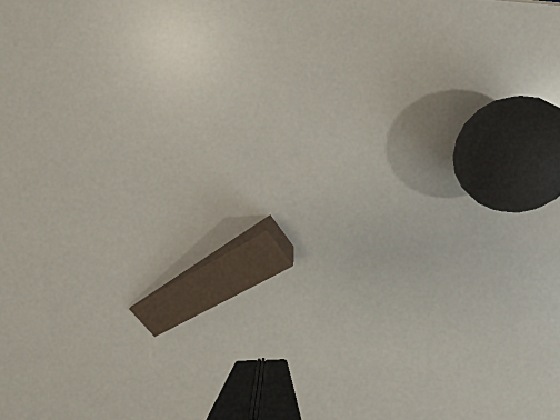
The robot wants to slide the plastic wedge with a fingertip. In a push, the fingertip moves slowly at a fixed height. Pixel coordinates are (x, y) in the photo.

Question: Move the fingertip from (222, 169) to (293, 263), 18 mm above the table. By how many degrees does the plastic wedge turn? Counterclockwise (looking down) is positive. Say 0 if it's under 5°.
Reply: -28

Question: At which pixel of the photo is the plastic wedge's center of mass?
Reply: (227, 271)

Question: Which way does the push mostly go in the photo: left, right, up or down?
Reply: down
